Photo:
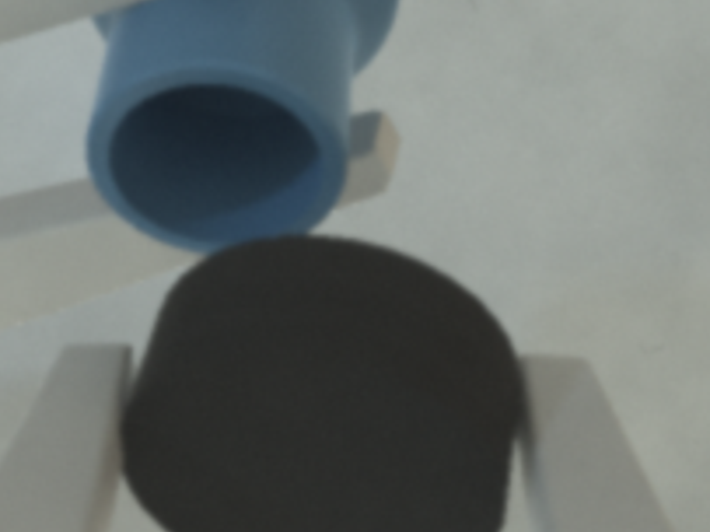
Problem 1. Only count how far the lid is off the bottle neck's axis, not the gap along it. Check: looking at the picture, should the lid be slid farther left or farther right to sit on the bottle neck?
Farther left

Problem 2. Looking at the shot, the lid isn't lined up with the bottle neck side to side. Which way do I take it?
Left

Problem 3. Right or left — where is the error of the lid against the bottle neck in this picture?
Right

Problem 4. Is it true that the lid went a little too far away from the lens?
Yes

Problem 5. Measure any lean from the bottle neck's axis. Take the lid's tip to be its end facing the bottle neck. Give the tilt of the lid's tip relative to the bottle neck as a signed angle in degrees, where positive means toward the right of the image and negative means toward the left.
+7.6°

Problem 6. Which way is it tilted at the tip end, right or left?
right

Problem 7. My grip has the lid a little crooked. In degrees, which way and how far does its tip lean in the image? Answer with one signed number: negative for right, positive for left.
-7.6°
